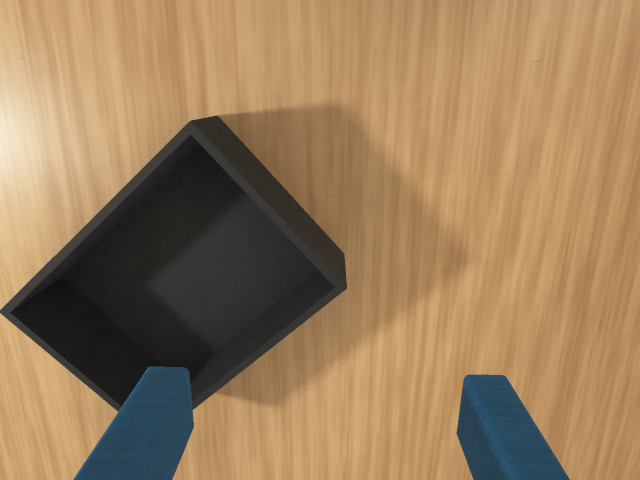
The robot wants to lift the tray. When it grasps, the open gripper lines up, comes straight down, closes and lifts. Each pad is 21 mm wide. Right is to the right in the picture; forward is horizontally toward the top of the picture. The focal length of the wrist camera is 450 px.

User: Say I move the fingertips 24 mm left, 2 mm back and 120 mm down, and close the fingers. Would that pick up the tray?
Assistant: Yes

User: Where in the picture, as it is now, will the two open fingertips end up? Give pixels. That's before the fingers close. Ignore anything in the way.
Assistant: (214, 257) and (353, 260)

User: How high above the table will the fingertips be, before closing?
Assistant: 20 mm

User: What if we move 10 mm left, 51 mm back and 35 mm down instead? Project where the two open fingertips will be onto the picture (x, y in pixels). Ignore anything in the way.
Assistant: (205, 450) and (397, 455)

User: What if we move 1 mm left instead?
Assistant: (188, 397) and (455, 404)

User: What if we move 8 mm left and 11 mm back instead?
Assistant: (169, 428) and (429, 435)

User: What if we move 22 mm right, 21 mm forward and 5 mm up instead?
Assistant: (263, 342) and (558, 349)

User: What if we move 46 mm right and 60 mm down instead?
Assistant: (346, 305) and (532, 309)

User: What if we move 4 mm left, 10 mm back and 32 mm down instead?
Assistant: (210, 365) and (421, 370)

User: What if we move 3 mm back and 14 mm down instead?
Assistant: (206, 378) and (446, 384)

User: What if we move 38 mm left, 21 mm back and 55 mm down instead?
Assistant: (144, 354) and (325, 359)
